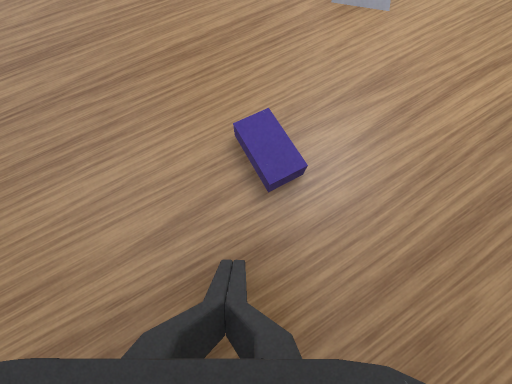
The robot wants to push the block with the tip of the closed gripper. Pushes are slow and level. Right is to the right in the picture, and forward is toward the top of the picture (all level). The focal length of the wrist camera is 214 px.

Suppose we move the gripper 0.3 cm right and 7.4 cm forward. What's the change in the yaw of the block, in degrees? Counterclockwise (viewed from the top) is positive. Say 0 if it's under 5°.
-18
